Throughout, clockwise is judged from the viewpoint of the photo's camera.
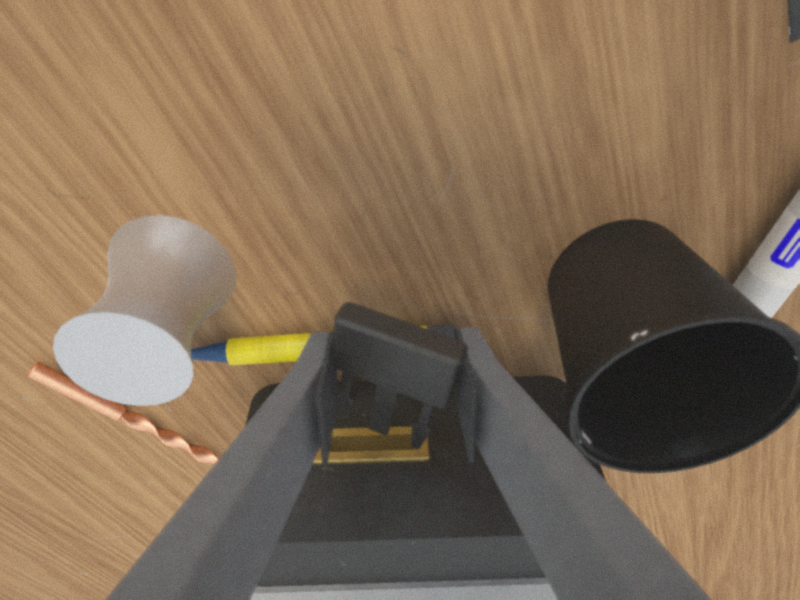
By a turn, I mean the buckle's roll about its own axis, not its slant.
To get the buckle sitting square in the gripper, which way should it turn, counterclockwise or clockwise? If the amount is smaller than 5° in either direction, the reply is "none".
counterclockwise

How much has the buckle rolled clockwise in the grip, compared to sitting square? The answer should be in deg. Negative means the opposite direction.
+20.6
